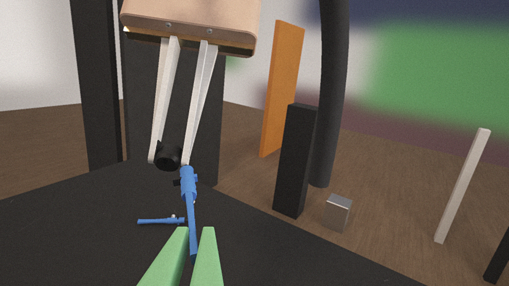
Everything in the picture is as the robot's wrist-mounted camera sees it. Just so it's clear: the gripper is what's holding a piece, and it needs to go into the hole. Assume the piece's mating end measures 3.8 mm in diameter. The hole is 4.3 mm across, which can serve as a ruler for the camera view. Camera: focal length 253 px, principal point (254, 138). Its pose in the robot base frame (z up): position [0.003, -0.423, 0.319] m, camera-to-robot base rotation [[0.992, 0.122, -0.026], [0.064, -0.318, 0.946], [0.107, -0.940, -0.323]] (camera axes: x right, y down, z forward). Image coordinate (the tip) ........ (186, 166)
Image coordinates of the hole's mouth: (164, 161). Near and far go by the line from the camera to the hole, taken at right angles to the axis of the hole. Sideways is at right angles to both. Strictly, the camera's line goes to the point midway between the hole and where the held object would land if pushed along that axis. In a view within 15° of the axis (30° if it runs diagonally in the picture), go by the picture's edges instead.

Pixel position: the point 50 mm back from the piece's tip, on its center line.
(191, 217)
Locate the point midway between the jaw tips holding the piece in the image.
(197, 233)
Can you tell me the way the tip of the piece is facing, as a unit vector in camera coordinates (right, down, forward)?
[-0.28, -0.50, 0.82]
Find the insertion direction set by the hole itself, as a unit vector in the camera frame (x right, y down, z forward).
[-0.01, -0.46, 0.89]
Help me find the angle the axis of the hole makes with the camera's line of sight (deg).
37°
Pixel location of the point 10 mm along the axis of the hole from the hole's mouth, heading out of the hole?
(160, 169)
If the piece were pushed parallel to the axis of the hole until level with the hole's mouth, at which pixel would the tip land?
(186, 165)
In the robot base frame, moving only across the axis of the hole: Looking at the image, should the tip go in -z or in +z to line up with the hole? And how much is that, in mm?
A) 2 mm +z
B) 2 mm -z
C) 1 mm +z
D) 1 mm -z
A
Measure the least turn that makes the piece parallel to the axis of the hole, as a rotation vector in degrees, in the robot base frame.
[-2, 2, -16]
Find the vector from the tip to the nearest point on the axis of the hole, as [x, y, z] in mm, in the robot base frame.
[-15.7, -1.8, 2.4]
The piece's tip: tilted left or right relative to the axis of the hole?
Left
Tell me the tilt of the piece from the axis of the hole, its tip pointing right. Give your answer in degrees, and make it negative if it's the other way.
-15
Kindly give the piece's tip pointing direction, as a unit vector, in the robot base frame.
[-0.36, 0.92, 0.18]
